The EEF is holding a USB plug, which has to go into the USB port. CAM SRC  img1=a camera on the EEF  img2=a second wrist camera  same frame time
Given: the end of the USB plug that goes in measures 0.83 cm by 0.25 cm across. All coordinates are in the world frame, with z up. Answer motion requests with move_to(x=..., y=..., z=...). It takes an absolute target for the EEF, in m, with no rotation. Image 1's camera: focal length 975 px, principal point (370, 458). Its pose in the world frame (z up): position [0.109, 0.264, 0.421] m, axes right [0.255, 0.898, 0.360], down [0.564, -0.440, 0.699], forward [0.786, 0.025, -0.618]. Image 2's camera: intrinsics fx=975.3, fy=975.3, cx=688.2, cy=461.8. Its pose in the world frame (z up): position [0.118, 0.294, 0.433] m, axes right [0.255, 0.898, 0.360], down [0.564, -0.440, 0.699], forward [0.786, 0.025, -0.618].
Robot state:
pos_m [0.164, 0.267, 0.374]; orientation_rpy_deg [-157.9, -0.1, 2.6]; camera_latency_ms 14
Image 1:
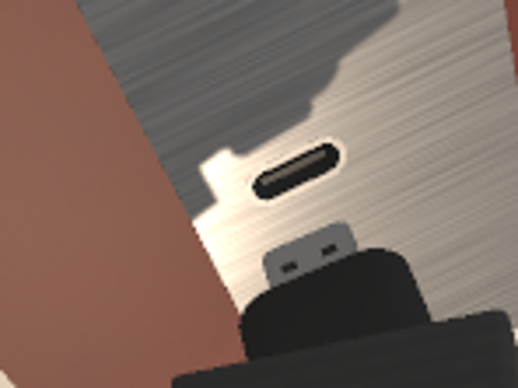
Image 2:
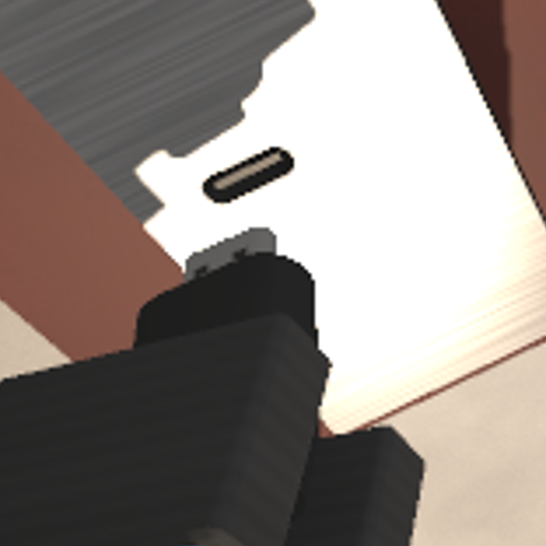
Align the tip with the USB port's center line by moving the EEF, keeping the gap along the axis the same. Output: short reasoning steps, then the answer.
Now at [0.164, 0.267, 0.374]
Move by [0.000, 0.003, 0.000]
x: 0.164 + 0.000 = 0.164
y: 0.267 + 0.003 = 0.270
z: 0.374 + 0.000 = 0.374
=> move_to(x=0.164, y=0.270, z=0.374)
